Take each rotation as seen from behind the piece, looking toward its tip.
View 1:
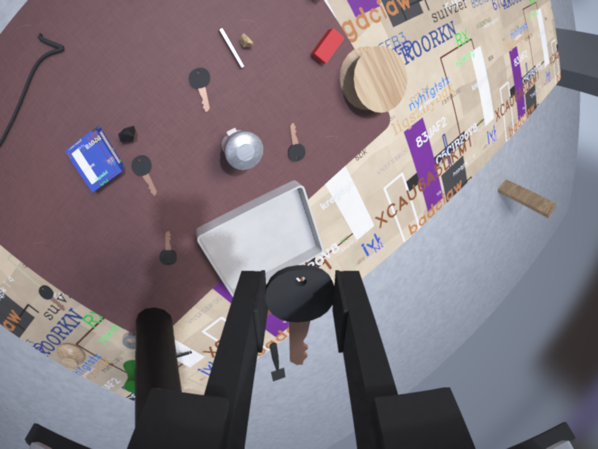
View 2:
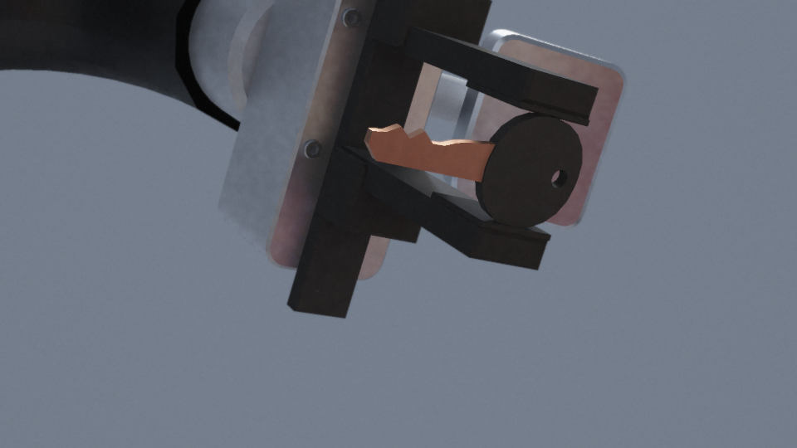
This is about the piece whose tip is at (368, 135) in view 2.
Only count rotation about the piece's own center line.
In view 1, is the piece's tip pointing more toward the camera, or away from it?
Away
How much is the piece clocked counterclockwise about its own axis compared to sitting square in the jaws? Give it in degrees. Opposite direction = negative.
+5
